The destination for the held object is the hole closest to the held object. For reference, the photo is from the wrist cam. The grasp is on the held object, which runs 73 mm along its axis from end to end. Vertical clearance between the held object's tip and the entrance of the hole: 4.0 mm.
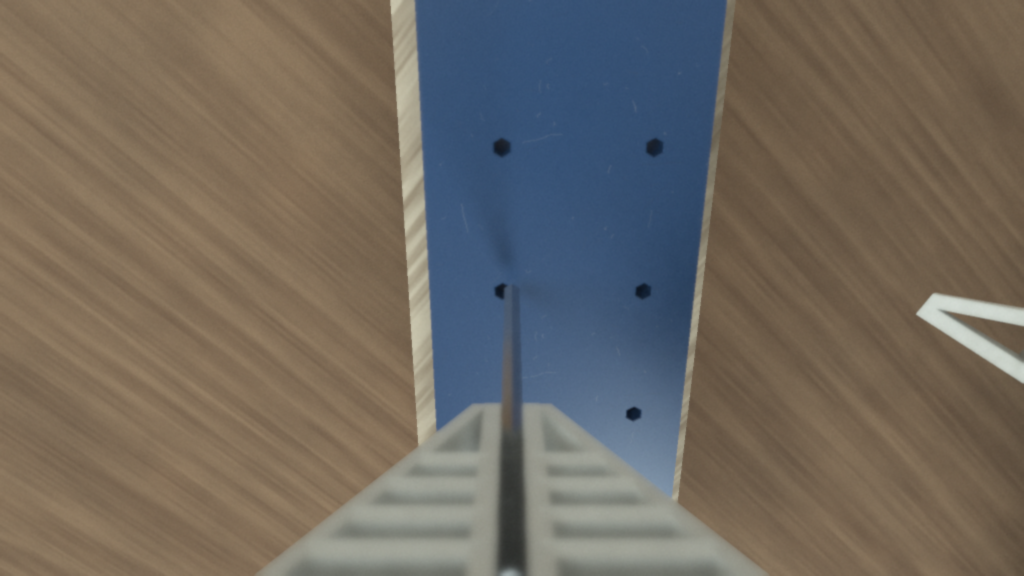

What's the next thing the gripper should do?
Shift the held object 1.8 mm left and 1.8 mm away from the camera. Then push it straight in.
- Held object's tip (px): (512, 291)
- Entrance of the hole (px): (502, 291)
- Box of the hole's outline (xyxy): [495, 283, 510, 299]
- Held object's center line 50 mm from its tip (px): (512, 442)
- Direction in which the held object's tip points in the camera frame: [0.00, -0.38, 0.92]
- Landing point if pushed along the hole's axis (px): (512, 283)
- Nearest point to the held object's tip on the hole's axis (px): (502, 299)
